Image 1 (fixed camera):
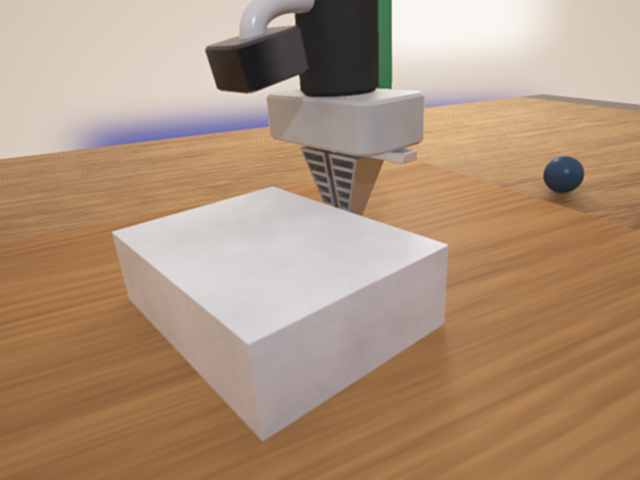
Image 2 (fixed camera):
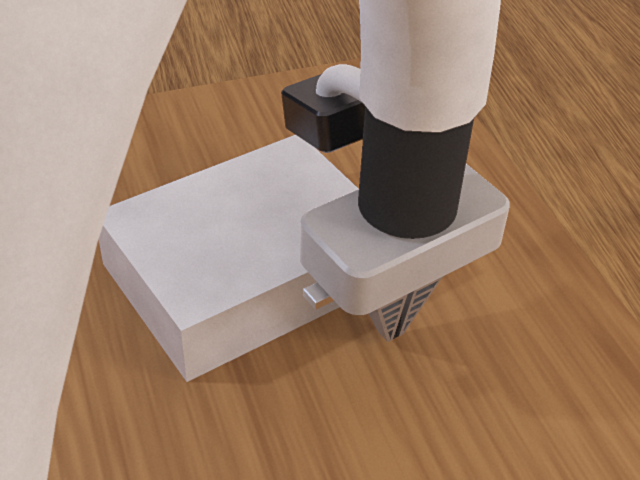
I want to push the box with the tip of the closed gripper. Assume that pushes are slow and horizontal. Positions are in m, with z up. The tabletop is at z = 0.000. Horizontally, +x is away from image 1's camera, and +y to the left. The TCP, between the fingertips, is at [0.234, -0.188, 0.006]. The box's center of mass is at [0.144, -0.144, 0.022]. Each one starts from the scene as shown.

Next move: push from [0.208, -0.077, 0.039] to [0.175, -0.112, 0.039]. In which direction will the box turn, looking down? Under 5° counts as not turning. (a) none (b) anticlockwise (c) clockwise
a

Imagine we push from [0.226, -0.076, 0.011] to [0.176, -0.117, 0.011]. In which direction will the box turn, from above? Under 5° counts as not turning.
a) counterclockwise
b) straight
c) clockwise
b

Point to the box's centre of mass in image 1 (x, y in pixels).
[269, 275]

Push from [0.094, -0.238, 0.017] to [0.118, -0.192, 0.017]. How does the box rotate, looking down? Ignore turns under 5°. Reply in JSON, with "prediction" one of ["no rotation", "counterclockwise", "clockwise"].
{"prediction": "no rotation"}

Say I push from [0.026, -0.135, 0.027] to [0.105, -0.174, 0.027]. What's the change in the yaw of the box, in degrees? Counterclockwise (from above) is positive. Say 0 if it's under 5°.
28

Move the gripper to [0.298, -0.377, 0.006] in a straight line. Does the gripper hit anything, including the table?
Yes
